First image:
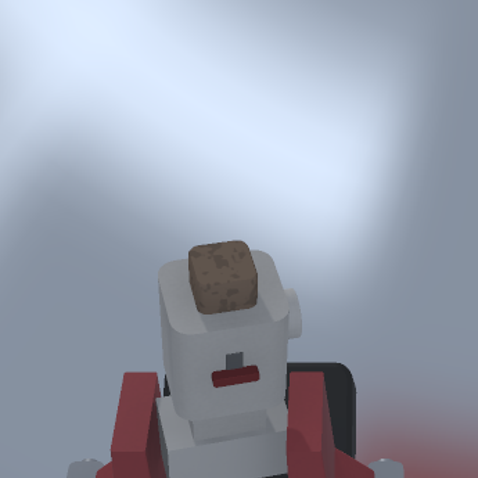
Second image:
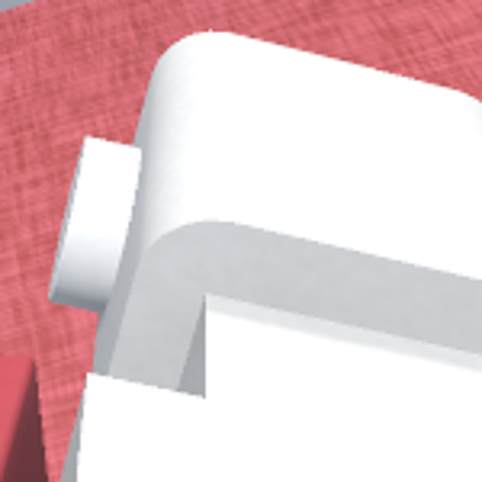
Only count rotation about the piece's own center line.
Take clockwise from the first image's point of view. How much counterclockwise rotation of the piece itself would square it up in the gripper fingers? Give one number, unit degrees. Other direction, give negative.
-16
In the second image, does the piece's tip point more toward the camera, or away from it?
Away
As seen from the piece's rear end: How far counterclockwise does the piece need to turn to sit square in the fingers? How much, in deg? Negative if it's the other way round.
+16
